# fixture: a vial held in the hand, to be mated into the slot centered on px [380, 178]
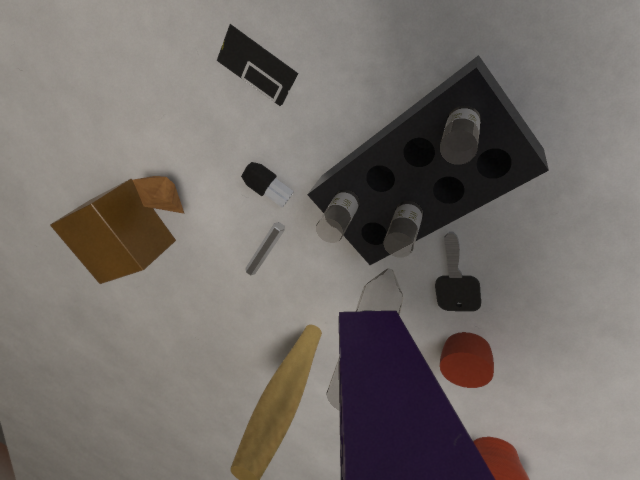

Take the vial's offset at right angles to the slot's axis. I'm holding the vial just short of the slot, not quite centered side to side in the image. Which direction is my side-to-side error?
Rightward.
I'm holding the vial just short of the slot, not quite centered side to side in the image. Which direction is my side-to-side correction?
Leftward.
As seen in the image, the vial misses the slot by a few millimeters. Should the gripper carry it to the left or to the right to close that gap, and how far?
To the left, 20 mm
